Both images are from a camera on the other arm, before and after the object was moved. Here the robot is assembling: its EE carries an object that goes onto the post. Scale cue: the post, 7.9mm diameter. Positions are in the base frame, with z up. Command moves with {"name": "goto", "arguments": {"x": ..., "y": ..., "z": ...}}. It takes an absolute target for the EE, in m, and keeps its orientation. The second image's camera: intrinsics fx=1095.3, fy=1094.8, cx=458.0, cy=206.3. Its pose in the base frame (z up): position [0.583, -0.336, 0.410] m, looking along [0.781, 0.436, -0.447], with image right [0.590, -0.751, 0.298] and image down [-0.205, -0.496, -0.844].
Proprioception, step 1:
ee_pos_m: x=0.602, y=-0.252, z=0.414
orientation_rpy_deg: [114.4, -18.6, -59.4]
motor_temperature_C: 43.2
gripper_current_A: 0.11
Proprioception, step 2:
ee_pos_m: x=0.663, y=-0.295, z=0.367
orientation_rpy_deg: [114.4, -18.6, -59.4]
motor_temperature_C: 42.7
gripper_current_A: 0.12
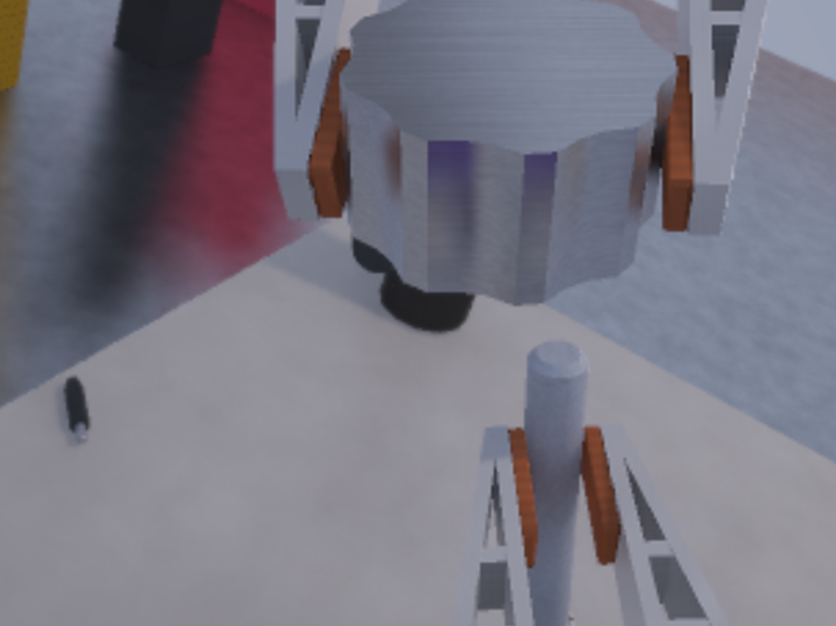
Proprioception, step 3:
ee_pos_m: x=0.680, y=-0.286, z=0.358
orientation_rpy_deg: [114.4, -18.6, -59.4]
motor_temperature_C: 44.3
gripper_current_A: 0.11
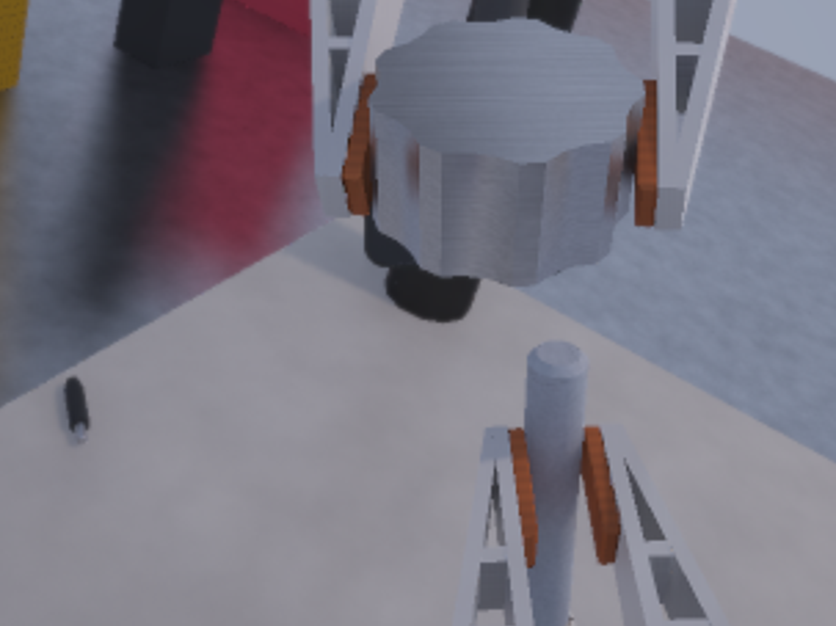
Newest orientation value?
[114.4, -18.6, -59.4]

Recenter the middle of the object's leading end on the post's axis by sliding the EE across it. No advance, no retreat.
{"name": "goto", "arguments": {"x": 0.684, "y": -0.293, "z": 0.360}}

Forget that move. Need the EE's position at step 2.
x=0.663, y=-0.295, z=0.367

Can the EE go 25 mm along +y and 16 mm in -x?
{"name": "goto", "arguments": {"x": 0.664, "y": -0.261, "z": 0.358}}
